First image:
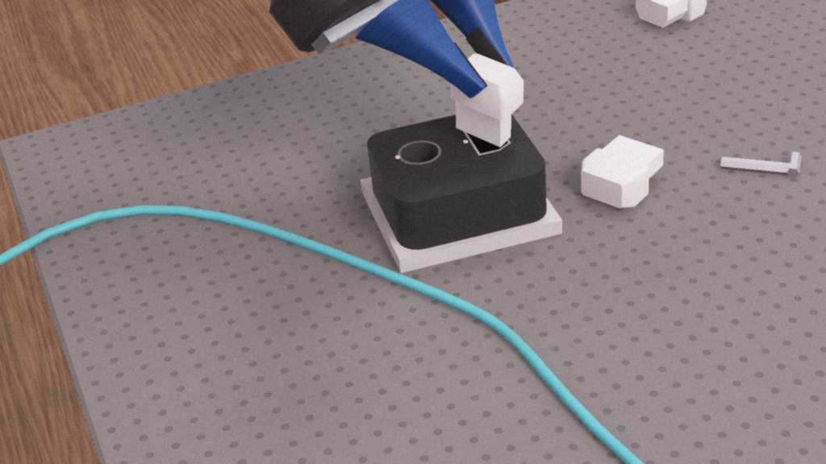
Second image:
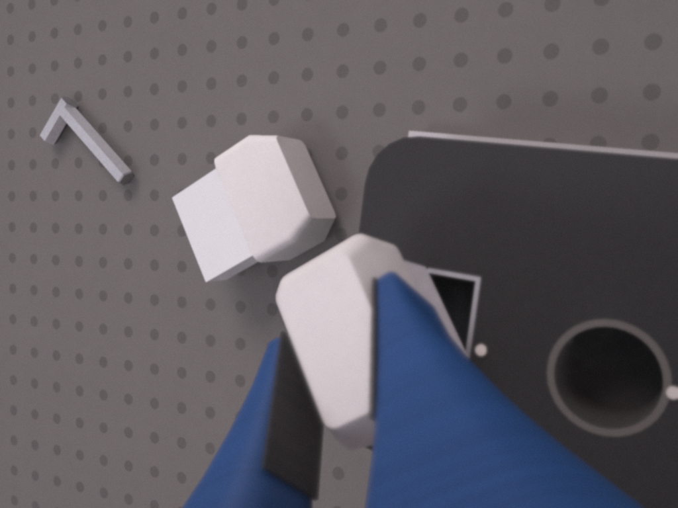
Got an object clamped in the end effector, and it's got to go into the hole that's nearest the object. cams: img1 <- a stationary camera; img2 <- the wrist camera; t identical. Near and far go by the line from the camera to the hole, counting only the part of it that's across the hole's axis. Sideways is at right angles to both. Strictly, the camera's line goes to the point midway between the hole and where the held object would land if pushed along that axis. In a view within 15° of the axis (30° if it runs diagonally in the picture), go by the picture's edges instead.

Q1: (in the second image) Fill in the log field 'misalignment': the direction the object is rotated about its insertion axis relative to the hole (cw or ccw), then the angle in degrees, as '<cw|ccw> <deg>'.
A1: ccw 37.2
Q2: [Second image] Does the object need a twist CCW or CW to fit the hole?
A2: It needs a 37.2° twist CW.
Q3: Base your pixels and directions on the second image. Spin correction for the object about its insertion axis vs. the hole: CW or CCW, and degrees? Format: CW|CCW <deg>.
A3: CW 37.2
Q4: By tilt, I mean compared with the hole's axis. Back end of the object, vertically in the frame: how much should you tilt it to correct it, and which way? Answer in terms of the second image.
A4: 7.8°, down
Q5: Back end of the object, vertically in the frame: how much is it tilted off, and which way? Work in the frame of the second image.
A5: 7.8°, up
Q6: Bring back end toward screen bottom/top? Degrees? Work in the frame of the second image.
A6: Toward screen bottom, 7.8°
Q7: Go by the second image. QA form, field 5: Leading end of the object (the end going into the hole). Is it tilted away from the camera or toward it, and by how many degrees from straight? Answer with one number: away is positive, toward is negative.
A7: 4.7°
